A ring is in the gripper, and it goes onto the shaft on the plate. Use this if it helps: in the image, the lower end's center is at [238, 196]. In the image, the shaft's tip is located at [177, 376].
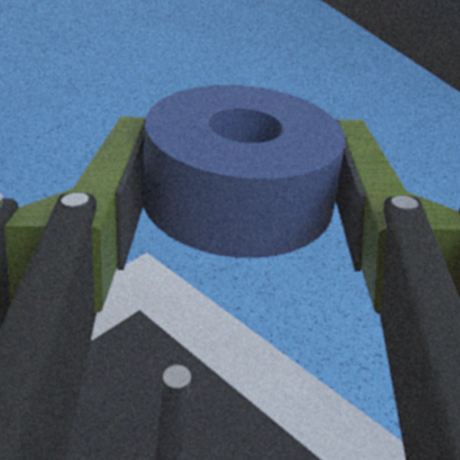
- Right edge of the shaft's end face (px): [190, 377]
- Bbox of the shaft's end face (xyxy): [163, 365, 190, 387]
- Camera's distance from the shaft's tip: 19.5 cm
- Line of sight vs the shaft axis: 43.5°
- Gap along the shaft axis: 55 mm
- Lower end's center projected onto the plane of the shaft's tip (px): [214, 378]
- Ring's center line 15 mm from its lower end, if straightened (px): [245, 140]
